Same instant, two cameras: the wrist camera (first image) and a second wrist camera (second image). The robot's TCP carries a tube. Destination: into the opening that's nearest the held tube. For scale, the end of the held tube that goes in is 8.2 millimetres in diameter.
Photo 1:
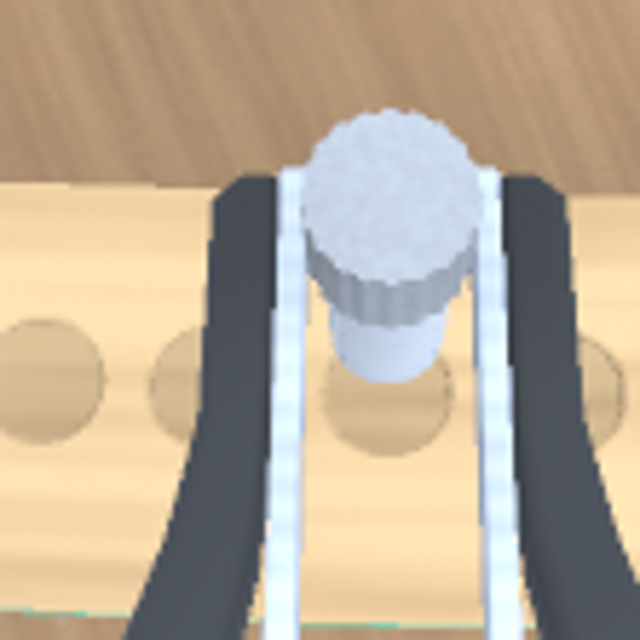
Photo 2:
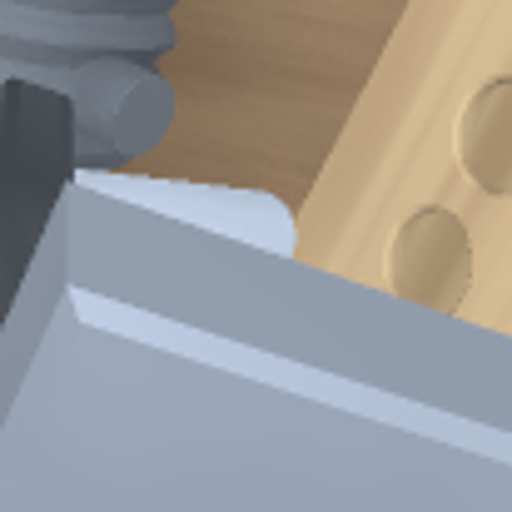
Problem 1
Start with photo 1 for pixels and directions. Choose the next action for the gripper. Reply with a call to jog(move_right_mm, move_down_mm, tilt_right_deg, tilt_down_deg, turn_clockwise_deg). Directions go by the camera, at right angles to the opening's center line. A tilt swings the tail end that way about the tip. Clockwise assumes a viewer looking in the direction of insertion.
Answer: jog(0.0, 3.0, 0, 6, 0)
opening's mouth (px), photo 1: [386, 391]
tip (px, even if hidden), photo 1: [387, 331]
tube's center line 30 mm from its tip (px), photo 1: [390, 228]
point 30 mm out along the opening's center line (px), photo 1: [388, 355]
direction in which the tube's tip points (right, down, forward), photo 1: [0.00, 0.38, 0.92]
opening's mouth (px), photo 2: [426, 263]
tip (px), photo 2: [267, 240]
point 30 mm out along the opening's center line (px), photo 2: [175, 258]
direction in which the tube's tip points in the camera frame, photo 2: [0.84, 0.08, 0.54]
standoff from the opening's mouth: 17.7 mm
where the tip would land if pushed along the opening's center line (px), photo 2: [406, 245]
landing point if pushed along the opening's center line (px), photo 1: [386, 354]
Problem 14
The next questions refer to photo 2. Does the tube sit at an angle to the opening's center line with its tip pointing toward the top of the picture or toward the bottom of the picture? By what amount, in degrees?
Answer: down, 3 degrees
